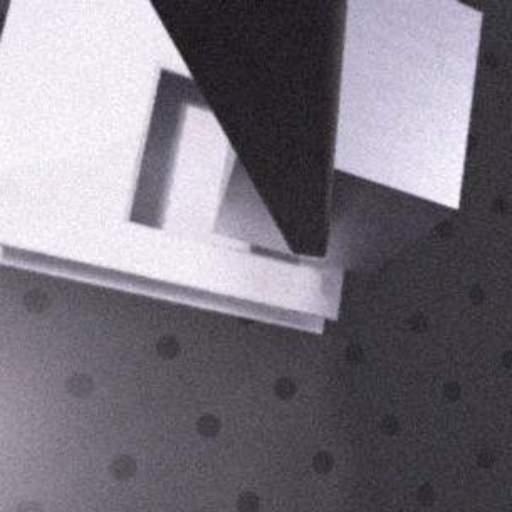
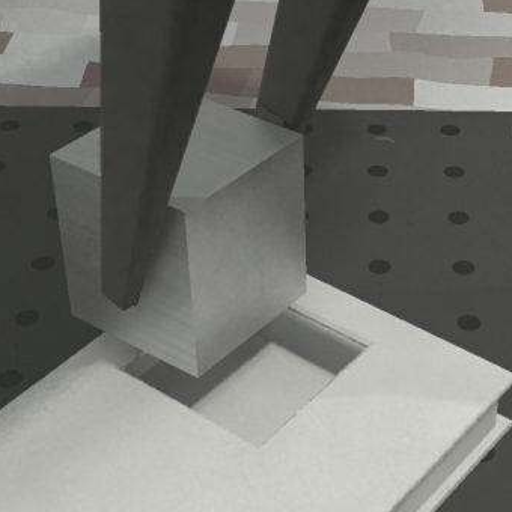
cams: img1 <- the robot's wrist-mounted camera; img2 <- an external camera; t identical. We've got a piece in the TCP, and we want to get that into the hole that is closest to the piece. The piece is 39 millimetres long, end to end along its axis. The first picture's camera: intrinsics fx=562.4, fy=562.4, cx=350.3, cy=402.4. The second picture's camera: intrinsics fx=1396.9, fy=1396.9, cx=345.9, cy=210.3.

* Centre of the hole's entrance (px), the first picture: (231, 165)
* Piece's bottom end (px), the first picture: (306, 179)
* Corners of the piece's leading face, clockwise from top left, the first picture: (239, 77), (389, 131), (368, 275), (211, 233)
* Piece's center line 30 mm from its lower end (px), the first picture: (352, 103)
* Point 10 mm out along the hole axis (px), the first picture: (236, 140)
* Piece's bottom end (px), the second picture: (190, 303)
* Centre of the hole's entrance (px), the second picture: (245, 354)
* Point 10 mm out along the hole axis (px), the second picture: (244, 318)
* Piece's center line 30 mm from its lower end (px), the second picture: (180, 184)
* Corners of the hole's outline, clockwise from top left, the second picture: (120, 366), (235, 277), (368, 343), (257, 444)
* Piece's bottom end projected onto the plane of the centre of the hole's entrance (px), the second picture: (191, 321)
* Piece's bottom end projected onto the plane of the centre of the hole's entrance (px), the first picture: (300, 190)
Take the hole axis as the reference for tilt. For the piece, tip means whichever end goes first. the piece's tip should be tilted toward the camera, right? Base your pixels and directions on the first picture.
yes
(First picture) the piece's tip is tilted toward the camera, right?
no
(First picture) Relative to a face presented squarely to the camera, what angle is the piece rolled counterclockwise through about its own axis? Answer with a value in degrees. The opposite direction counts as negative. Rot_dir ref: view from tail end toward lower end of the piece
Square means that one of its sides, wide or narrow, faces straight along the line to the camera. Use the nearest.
+20
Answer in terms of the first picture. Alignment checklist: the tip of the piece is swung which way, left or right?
left
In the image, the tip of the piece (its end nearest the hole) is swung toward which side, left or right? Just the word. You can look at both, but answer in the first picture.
left
